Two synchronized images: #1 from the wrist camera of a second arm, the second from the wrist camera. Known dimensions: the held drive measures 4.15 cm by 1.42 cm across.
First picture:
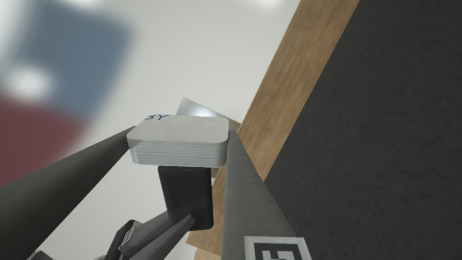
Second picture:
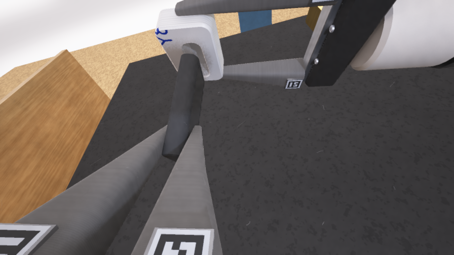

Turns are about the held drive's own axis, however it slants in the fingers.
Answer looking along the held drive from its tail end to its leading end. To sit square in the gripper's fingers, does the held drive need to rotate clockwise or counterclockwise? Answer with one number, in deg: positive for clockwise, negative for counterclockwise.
2
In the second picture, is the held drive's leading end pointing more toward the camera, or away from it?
away
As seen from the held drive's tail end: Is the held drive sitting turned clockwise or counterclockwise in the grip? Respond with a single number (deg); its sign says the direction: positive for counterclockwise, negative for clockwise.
2
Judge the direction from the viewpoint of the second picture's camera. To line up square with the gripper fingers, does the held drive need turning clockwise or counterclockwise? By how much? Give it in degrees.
2° clockwise
